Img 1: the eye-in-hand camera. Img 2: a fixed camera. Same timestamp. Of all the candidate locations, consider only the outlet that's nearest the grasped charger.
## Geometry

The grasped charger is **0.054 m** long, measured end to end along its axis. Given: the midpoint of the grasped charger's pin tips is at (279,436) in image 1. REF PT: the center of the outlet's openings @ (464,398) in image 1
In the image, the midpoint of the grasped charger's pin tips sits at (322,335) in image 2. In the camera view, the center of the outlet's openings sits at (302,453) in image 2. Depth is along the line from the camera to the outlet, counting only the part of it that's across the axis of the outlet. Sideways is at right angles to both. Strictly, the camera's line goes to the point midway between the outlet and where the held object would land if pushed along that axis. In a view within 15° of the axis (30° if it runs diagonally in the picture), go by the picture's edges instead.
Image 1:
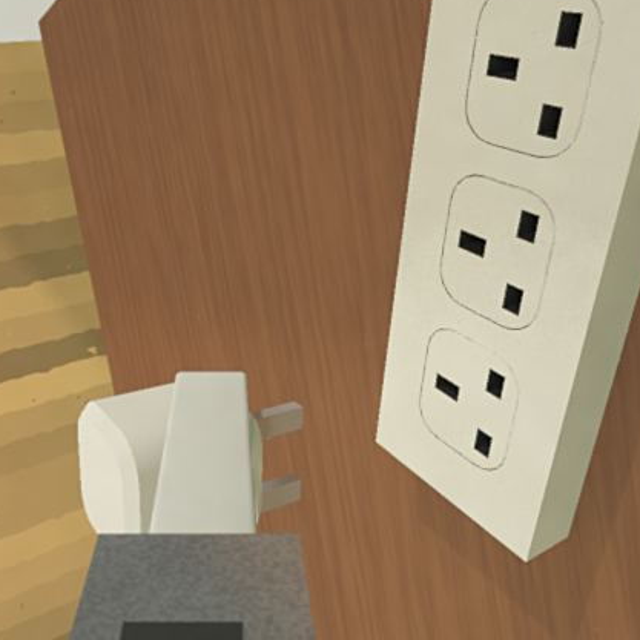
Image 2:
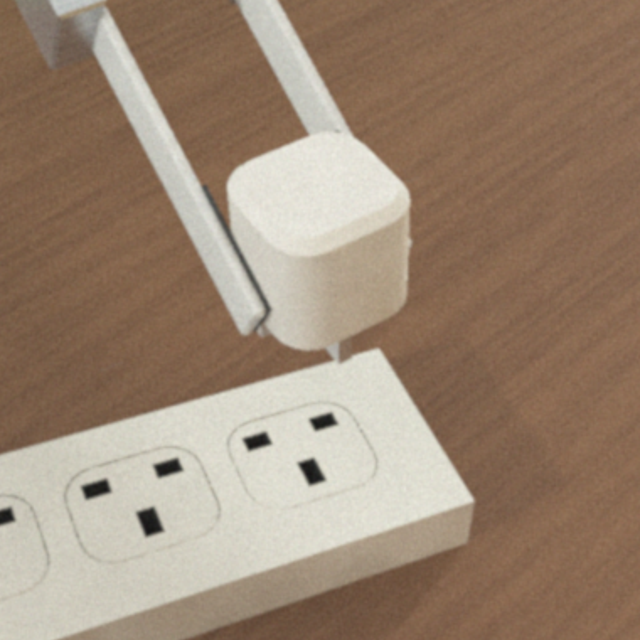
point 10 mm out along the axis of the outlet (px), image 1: (442,408)
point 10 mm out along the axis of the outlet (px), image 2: (303,431)
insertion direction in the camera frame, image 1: [0.86, -0.21, 0.47]
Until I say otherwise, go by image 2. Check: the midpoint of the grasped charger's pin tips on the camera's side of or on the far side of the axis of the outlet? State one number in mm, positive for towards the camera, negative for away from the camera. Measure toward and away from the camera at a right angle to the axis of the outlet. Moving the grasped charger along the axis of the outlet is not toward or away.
12.0
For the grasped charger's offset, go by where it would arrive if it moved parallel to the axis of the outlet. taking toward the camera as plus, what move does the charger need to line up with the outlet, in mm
-12.0 mm
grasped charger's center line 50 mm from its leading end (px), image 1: (116,482)
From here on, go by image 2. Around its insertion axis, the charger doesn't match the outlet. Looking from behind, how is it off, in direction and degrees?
Counter-clockwise by 9°
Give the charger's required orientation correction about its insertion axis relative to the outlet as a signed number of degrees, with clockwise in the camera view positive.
9°
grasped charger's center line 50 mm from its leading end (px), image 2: (318,196)
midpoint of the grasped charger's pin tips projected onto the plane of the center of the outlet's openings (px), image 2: (314,485)
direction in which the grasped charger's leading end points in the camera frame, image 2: [0.01, 0.71, 0.70]
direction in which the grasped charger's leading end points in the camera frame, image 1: [0.87, -0.13, 0.48]
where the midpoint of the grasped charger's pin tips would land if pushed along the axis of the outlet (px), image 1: (435,376)
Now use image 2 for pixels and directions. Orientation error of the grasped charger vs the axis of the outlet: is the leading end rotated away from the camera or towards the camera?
away
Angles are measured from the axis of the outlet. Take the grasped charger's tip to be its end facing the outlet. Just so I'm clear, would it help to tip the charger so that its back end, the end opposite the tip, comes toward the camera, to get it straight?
No
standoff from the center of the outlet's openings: 62.9 mm
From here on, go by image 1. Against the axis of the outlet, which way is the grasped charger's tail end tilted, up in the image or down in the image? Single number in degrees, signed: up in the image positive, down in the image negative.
4
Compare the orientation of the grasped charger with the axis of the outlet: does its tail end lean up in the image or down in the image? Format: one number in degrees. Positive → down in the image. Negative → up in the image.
-4
